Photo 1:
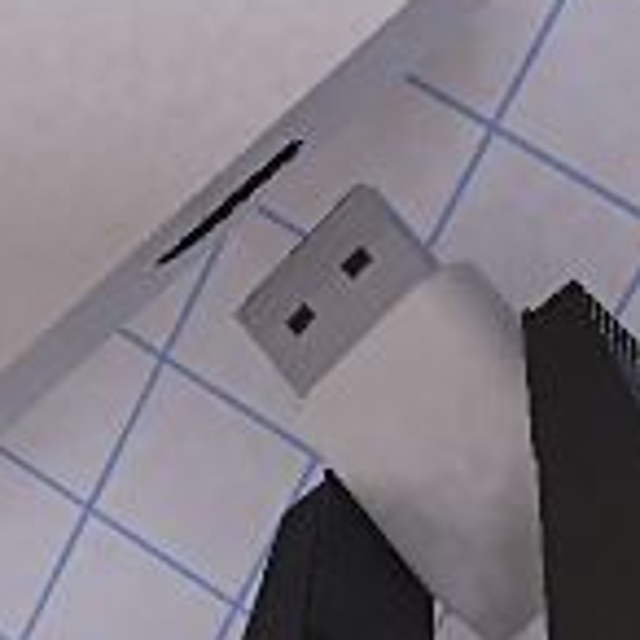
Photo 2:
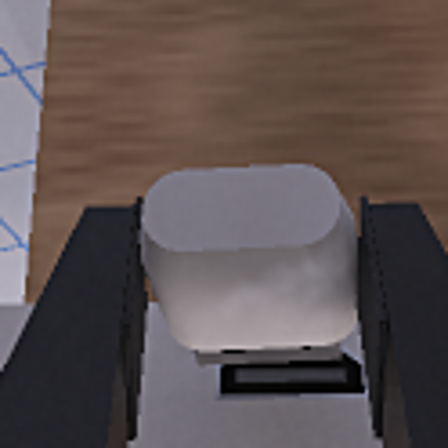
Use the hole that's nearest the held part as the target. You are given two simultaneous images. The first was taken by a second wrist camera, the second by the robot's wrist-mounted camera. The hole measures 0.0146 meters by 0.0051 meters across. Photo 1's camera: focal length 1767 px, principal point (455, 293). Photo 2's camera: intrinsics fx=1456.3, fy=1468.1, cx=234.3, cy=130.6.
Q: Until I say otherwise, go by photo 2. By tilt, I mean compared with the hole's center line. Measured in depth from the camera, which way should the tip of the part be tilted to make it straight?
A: Toward the camera

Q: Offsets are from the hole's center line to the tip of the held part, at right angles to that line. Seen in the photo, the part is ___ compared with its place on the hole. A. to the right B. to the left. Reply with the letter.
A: B

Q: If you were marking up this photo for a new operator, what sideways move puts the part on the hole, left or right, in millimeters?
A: Right, 2 mm

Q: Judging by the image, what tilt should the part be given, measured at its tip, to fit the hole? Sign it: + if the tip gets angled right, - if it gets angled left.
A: -4°

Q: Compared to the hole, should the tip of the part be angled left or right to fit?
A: Left.

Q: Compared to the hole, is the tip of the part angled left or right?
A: Right.
